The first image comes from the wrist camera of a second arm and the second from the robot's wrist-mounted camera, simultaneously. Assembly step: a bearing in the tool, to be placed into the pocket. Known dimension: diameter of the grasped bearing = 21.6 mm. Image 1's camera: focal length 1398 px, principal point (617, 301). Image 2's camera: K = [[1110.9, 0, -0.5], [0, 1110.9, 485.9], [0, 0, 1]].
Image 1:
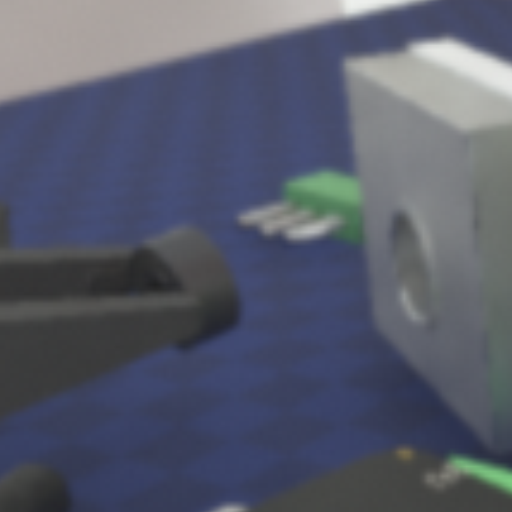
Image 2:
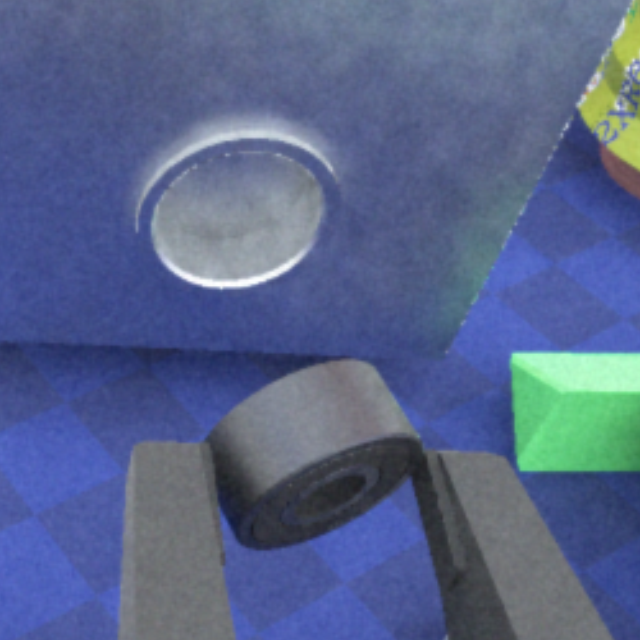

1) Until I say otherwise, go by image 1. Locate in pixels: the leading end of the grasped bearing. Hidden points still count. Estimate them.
(206, 279)
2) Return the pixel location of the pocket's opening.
(409, 266)
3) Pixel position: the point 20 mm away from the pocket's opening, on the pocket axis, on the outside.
(312, 285)
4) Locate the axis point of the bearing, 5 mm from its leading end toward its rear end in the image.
(184, 289)
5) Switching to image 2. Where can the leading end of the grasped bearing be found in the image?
(287, 423)
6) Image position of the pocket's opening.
(237, 223)
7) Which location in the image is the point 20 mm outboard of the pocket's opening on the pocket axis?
(255, 329)
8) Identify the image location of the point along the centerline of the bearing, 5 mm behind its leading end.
(309, 460)
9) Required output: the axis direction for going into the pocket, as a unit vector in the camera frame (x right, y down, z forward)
[0.02, -0.80, 0.60]
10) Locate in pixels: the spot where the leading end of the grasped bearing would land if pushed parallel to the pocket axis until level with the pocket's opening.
(246, 191)
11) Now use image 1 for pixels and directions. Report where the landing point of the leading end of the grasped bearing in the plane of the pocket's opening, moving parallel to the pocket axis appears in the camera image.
(406, 241)
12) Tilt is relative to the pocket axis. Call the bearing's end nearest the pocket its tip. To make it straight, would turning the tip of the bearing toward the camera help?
Yes
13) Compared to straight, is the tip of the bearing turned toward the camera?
No
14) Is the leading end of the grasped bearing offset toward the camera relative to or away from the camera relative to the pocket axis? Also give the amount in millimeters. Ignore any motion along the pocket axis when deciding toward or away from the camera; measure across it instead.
Toward, 2 mm
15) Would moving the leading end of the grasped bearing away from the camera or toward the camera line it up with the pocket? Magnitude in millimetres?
Away, 2 mm
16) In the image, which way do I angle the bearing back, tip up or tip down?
Tip down
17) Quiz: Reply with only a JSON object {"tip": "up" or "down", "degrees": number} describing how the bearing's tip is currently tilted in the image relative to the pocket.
{"tip": "up", "degrees": 12.4}
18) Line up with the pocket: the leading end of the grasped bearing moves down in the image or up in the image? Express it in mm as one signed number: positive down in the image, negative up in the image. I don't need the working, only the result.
5
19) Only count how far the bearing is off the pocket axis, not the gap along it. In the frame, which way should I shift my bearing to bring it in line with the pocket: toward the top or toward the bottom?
bottom
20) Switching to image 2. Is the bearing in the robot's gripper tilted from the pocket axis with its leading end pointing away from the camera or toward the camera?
Toward
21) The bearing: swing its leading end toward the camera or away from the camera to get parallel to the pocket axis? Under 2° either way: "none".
Away
